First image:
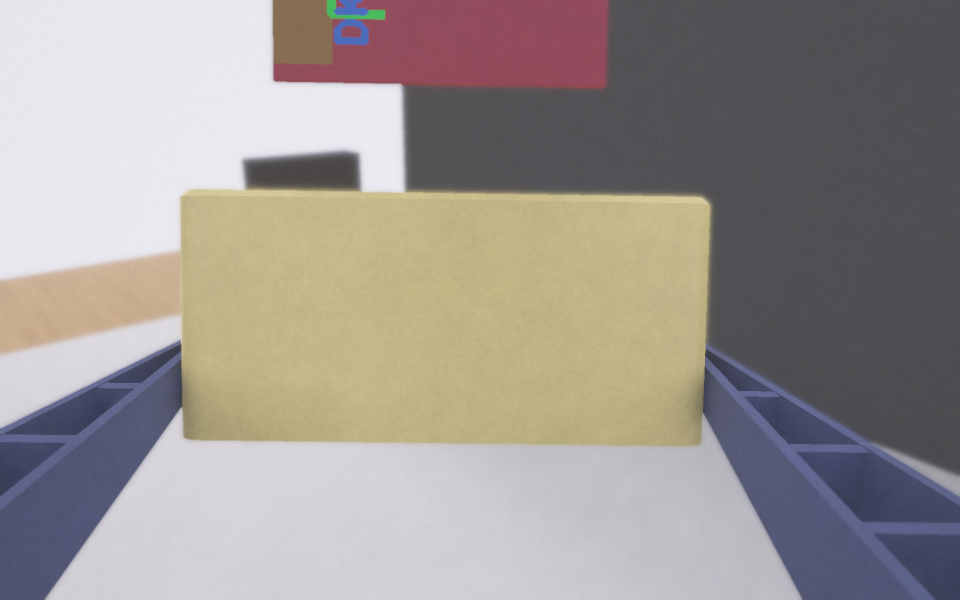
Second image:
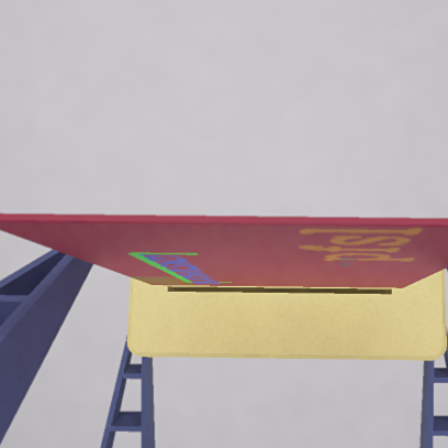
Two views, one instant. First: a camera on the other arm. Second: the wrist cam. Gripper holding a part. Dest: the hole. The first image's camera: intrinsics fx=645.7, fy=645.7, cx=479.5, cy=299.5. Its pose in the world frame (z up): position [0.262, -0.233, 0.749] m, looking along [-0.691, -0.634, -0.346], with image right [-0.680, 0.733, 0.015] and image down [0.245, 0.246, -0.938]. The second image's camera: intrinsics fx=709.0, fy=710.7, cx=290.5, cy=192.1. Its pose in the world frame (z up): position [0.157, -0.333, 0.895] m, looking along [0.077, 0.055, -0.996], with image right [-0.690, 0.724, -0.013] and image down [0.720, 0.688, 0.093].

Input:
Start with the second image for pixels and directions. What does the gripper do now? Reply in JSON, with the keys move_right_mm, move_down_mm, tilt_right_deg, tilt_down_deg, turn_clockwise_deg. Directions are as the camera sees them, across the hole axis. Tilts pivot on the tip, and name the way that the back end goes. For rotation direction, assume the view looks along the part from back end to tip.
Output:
{"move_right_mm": 0.0, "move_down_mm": 0.0, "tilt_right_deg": 0, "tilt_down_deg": 0, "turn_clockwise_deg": 0}

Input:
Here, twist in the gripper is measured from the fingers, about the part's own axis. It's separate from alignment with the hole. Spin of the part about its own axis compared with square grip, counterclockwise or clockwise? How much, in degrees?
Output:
0 deg
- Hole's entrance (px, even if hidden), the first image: (438, 202)
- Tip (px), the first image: (439, 85)
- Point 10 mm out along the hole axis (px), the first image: (439, 140)
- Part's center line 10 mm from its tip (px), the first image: (440, 22)
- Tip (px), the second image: (277, 284)
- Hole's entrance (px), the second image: (279, 290)
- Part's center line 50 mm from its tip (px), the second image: (268, 259)
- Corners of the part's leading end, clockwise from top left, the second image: (159, 281), (396, 283), (396, 288), (158, 285)
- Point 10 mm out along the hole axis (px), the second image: (278, 287)
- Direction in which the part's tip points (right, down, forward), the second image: [0.01, 0.20, 0.98]
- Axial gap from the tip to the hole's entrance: 18.9 mm
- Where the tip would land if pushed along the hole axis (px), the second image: (279, 290)
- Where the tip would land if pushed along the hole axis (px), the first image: (438, 202)
